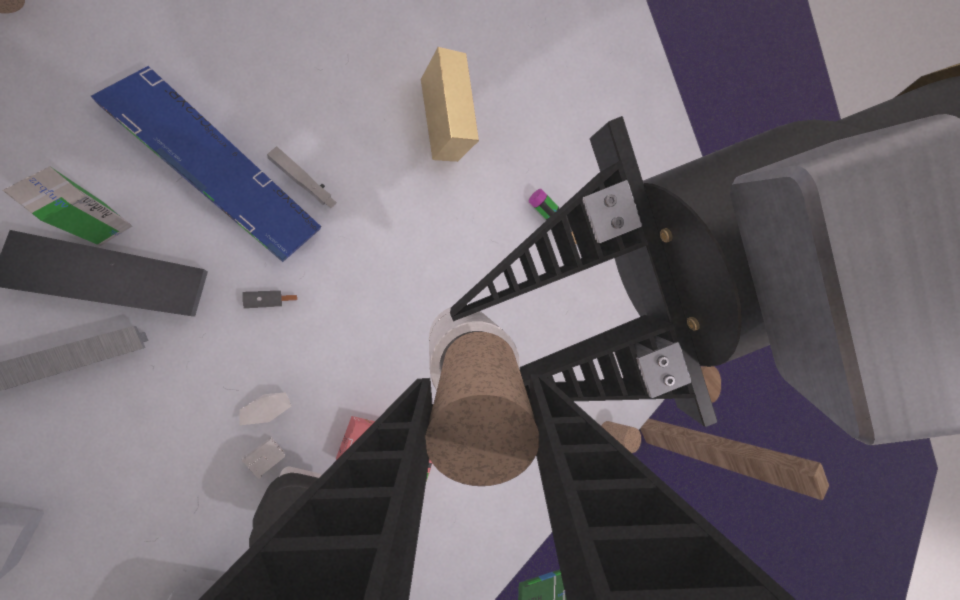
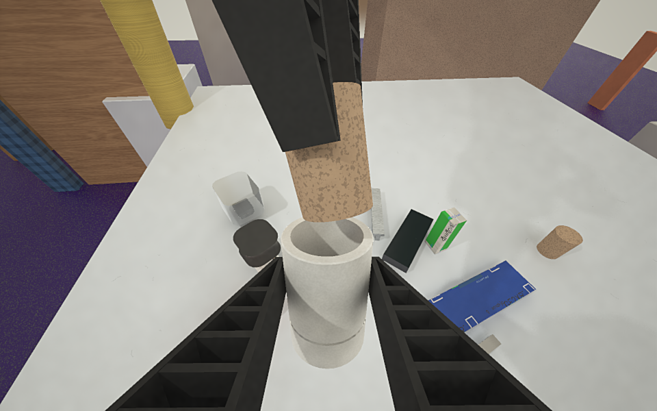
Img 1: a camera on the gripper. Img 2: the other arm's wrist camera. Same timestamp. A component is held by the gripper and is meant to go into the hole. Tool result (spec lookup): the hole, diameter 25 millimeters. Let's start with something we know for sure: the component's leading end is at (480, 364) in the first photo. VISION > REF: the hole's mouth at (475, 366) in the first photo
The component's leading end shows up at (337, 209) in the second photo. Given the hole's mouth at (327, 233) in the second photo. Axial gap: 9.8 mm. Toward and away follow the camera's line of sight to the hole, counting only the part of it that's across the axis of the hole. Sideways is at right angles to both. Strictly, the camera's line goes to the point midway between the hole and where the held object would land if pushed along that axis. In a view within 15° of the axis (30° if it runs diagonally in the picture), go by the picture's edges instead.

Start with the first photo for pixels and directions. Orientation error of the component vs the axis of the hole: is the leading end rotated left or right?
right
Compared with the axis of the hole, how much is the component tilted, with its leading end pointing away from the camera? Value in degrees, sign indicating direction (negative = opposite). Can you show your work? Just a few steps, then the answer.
Leading end at (480, 364)
30 mm back along its center line: (482, 430)
If it were straight, that would be at (499, 400)
The difference has a component of 20.1 px away from the camera
At about 4.05 px/mm, that's 20.1 / 4.05 = 5.0 mm
Its rear end leans asin(5.0 / 30) = 10° that way, so its leading end points towards the camera
Answer: -10
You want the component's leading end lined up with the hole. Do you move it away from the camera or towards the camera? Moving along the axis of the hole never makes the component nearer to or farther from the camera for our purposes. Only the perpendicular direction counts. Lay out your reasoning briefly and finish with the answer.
The first photo: leading end at (480, 364), hole at (475, 366)
The second photo: leading end at (337, 209), hole at (327, 233)
Let g be the gap along the axis, d the offset away from the first photo's camera, and s the offset to the right in the first photo
s ≈ 1.6 mm
In the first photo it looks -0.1 mm out along the axis: 0.31 g + 0.95 d - 0.02 s = -0.1
In the second photo it looks 7.5 mm out along the axis: 0.84 g - 0.04 d - 0.54 s = 7.5
Solving: g = 9.8 mm, d = -3.3 mm
Answer: away
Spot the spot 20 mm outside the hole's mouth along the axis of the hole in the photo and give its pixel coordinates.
(485, 386)
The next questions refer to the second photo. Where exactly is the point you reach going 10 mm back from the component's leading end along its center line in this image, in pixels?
(331, 179)
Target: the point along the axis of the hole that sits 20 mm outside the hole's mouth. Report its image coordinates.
(326, 178)
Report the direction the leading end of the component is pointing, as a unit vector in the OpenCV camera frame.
[0.19, 0.96, 0.23]
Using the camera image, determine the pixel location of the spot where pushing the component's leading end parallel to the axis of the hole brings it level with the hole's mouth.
(337, 235)
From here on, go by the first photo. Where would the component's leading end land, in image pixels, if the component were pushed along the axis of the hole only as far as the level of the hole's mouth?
(475, 356)
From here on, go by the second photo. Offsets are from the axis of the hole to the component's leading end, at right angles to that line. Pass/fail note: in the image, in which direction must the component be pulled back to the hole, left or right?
Left
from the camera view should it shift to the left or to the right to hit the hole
to the left
